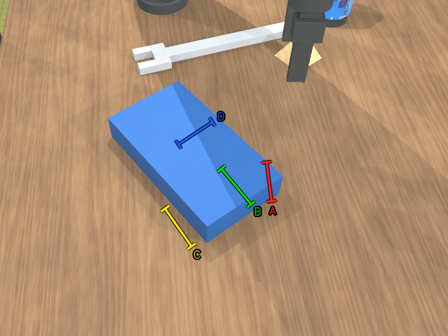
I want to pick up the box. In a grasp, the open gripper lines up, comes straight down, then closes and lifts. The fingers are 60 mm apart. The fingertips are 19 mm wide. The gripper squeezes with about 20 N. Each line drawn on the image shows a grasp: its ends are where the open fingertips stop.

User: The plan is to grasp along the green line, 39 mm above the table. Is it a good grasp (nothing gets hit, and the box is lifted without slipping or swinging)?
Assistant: No
